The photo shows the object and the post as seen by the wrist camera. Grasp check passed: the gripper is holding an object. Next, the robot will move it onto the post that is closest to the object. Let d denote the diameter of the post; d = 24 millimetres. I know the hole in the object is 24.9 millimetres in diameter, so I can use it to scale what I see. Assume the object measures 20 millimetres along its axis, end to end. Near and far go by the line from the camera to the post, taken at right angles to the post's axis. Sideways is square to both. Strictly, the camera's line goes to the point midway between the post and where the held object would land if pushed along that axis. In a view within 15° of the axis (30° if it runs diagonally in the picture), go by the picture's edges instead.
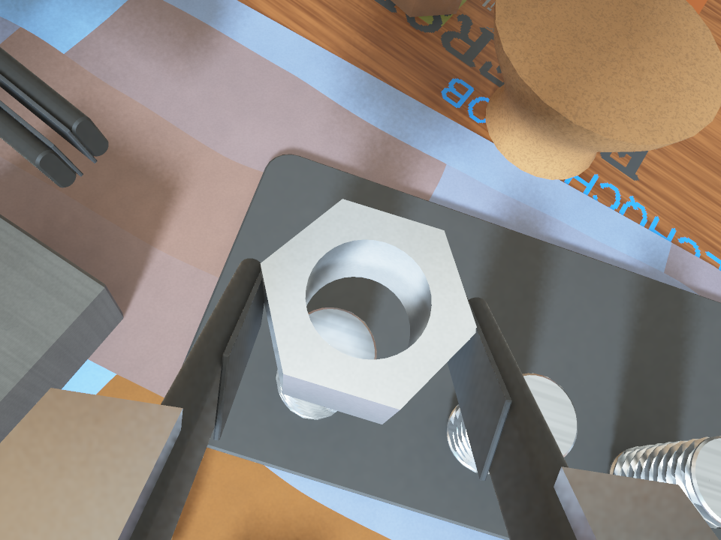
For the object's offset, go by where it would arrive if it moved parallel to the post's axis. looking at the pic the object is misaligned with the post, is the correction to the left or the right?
to the left
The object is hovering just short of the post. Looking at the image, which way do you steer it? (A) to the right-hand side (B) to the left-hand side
B
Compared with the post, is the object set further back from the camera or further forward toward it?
Further back
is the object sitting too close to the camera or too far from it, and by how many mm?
too far from the camera, 3.2 mm
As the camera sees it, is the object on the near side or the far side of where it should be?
the far side
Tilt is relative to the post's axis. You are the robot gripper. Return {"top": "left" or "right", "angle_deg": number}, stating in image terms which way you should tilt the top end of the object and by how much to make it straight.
{"top": "right", "angle_deg": 3}
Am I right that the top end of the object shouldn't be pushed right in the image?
No
